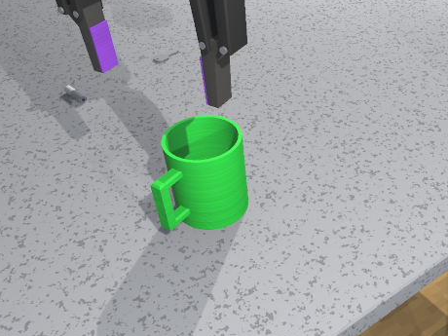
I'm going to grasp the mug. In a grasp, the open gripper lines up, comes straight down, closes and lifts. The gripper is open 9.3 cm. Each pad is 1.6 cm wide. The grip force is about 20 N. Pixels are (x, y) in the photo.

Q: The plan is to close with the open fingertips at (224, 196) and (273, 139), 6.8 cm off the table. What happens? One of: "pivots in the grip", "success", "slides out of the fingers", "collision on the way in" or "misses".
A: misses
